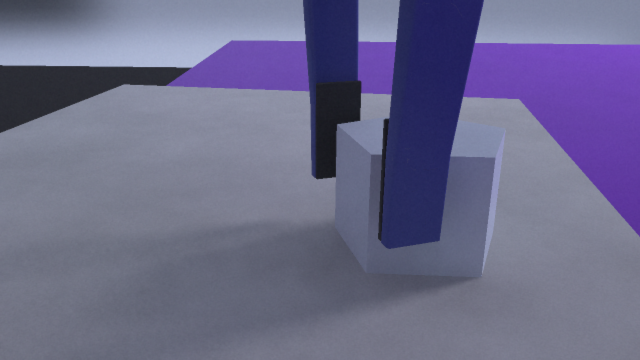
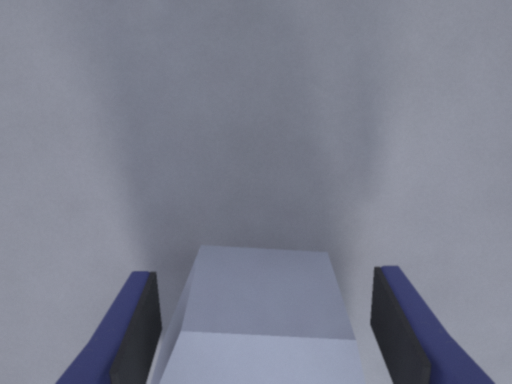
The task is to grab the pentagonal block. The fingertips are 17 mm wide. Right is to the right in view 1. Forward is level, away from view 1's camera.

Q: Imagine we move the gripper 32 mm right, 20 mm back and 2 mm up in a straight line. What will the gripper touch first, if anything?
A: The pentagonal block
